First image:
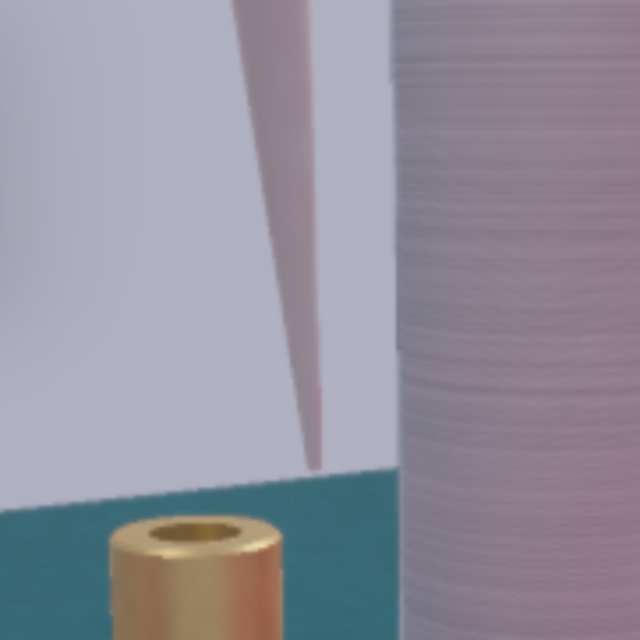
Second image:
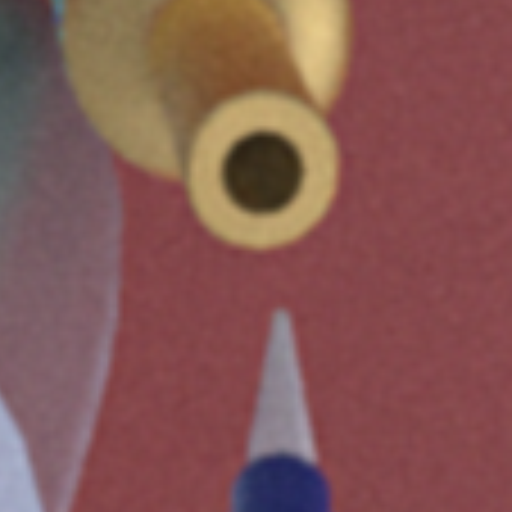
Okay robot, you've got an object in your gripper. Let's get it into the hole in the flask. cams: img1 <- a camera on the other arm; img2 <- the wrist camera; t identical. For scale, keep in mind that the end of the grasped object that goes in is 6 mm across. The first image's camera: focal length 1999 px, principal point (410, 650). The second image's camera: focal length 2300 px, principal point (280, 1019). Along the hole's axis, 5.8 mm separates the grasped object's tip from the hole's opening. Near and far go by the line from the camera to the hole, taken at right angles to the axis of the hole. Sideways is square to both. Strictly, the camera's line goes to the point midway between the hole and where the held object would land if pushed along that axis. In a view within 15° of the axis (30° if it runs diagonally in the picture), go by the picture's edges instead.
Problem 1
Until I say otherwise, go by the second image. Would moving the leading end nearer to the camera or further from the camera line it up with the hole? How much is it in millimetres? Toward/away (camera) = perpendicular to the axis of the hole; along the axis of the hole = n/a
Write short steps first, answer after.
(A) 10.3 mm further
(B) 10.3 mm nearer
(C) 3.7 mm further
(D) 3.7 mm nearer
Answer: The second image: leading end at (280, 316), hole at (262, 173)
The first image: leading end at (315, 468), hole at (195, 532)
Let g be the gap along the axis, d the offset away from the second image's camera, and s the offset to the right in the second image
s ≈ -2.9 mm
In the second image it looks 11.5 mm out along the axis: 0.31 g + 0.95 d + 0.02 s = 11.5
In the first image it looks 4.6 mm out along the axis: 0.98 g - 0.05 d + 0.2 s = 4.6
Solving: g = 5.8 mm, d = 10.3 mm
Answer: B
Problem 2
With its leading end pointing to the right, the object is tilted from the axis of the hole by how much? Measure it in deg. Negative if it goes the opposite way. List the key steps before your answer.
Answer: Leading end at (280, 316)
30 mm back along its center line: (280, 451)
If it were straight, that would be at (329, 453)
The difference has a component of 44.9 px to the left
At about 12.94 px/mm, that's 44.9 / 12.94 = 3.5 mm
Its rear end leans asin(3.5 / 30) = 7° that way, so its leading end points to the right
Answer: 7
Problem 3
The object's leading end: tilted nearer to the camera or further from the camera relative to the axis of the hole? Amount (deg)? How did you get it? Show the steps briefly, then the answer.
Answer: If it were straight, the object would be seen about 21° from end-on
It's seen about 19° from end-on
Its rear end leans 21 - 19 = 2° nearer to the camera, so its leading end points further from the camera
Answer: further, 2 degrees
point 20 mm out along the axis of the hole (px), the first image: (186, 275)
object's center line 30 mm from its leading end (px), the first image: (276, 59)
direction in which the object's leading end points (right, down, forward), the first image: [0.07, 0.93, 0.37]
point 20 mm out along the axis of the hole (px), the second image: (292, 249)
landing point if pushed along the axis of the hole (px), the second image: (272, 293)
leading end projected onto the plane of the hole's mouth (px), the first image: (316, 543)
